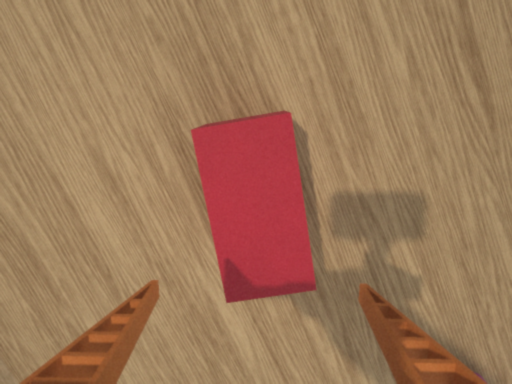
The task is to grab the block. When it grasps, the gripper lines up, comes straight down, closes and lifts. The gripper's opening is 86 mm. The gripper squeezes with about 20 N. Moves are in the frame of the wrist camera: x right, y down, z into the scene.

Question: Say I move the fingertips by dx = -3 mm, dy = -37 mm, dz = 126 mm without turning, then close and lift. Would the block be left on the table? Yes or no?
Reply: No
